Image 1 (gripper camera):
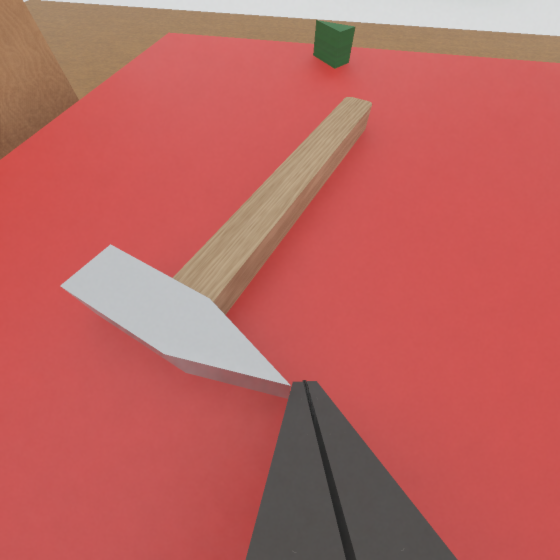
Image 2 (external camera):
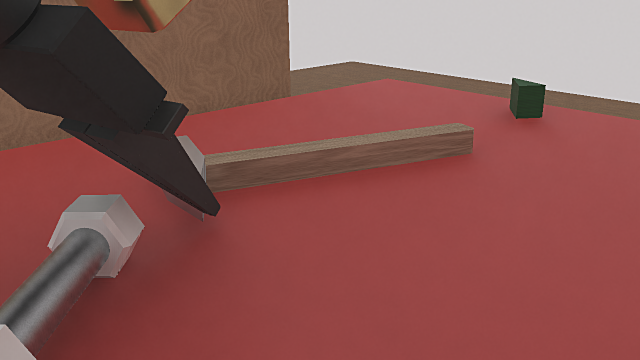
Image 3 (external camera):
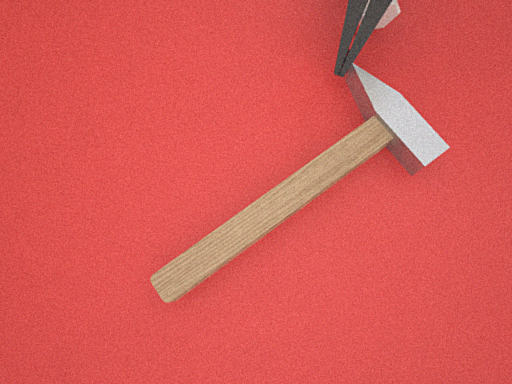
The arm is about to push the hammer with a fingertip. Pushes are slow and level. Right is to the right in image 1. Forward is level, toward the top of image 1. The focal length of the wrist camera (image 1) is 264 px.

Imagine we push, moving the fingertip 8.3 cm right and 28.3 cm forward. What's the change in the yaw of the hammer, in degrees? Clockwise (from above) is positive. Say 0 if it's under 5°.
0

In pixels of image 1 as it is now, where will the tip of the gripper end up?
(370, 101)
